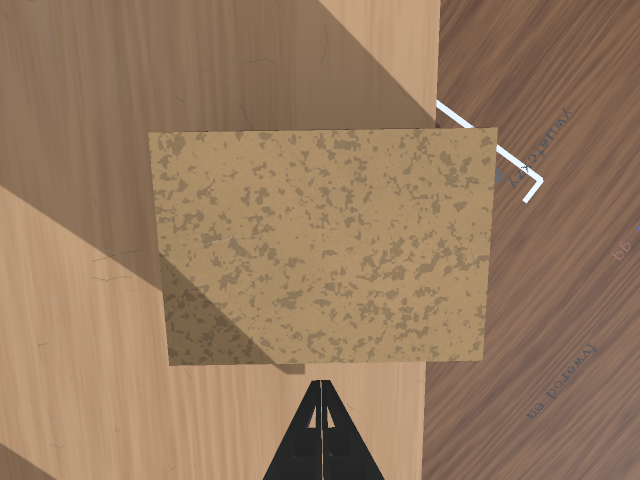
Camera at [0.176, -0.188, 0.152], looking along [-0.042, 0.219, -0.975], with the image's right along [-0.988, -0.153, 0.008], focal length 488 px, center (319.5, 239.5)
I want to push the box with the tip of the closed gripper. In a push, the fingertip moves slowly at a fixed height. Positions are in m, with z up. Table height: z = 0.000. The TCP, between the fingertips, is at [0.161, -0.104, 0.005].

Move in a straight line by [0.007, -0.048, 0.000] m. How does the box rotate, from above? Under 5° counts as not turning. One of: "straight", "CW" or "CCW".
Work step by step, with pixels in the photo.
The push goes from [321, 391] to [323, 248].
In the photo, it goes mostly up.
The center of mass is at [323, 231]. Projected to the push's height, it's at [322, 219].
The push's line passes through the center of mass.
Pushing up, through the center of mass, slides it with almost no turn.
Answer: straight
